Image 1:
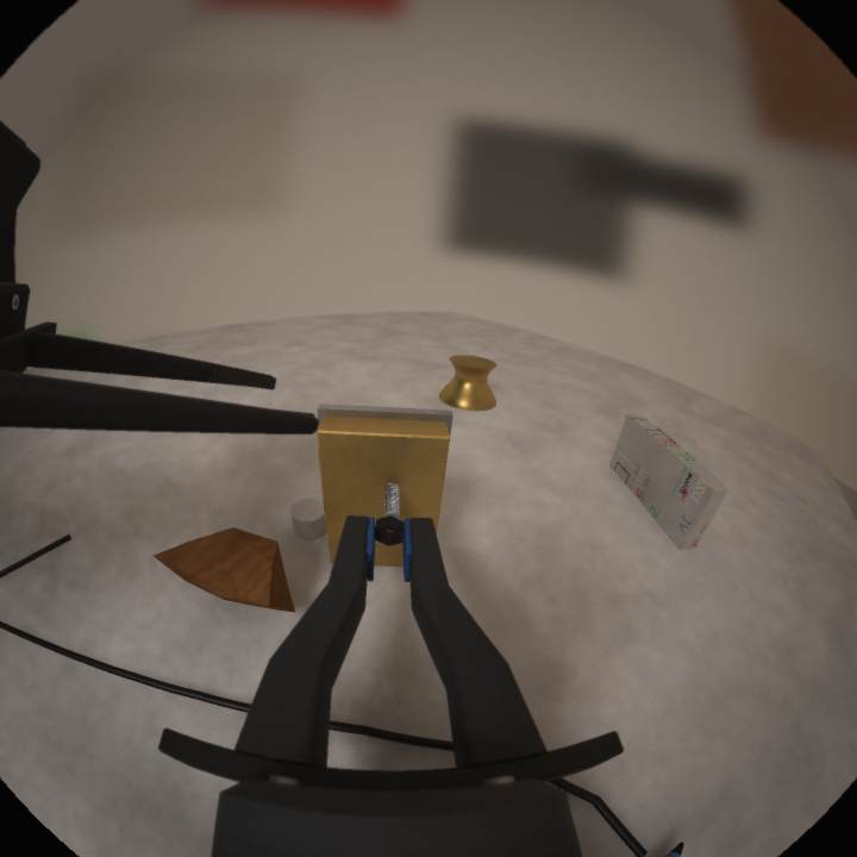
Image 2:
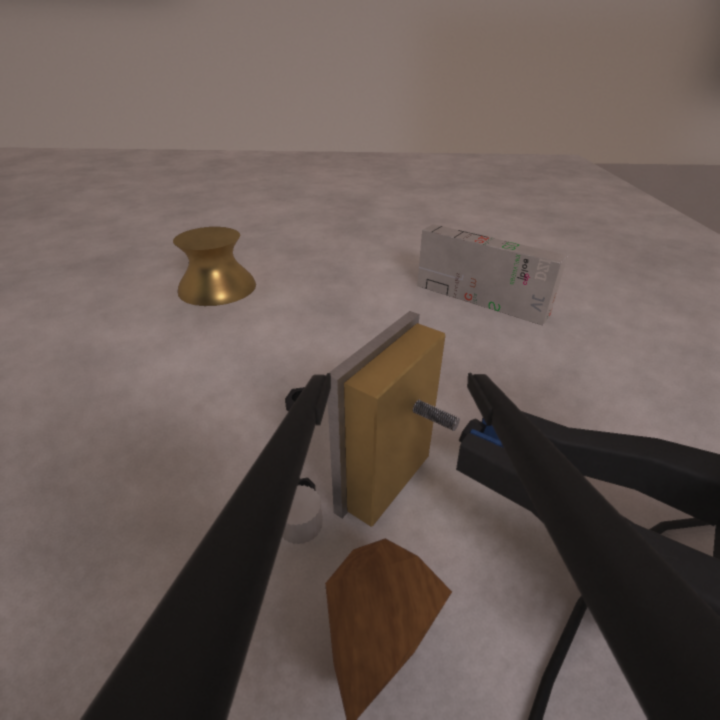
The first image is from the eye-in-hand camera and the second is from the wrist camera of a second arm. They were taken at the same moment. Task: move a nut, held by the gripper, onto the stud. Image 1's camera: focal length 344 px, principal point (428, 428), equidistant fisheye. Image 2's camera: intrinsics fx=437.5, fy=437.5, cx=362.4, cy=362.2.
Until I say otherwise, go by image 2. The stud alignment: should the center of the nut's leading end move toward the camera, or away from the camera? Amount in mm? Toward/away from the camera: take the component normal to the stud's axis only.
Away, 1 mm
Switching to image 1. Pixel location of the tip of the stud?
(392, 518)
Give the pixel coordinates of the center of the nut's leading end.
(390, 525)
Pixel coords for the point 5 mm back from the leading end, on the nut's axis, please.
(388, 536)
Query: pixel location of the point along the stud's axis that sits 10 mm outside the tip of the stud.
(391, 537)
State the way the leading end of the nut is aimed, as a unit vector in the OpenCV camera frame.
[0.04, -0.55, 0.83]
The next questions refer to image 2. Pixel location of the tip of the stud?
(456, 424)
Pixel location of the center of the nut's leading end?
(466, 429)
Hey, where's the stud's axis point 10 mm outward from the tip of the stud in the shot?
(480, 435)
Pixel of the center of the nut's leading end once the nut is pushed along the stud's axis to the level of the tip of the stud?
(456, 424)
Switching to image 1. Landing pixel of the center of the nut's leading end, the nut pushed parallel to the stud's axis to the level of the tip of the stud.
(390, 517)
